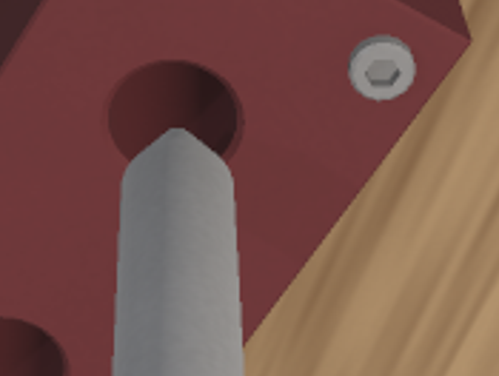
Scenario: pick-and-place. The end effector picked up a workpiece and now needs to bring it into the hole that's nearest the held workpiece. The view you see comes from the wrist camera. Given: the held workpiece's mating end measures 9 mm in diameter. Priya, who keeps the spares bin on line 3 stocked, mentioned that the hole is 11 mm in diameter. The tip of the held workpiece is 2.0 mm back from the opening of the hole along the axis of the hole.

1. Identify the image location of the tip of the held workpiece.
(177, 139)
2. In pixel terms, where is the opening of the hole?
(172, 123)
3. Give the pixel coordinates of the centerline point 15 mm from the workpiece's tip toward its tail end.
(177, 237)
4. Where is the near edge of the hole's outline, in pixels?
(172, 65)
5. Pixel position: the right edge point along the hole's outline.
(237, 123)
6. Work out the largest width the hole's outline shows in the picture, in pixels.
129
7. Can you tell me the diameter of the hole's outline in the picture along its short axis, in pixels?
112
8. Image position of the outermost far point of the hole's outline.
(172, 178)
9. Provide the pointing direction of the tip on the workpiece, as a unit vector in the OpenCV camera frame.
[0.00, -0.46, 0.89]
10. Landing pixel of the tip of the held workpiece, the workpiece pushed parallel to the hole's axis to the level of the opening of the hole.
(177, 127)
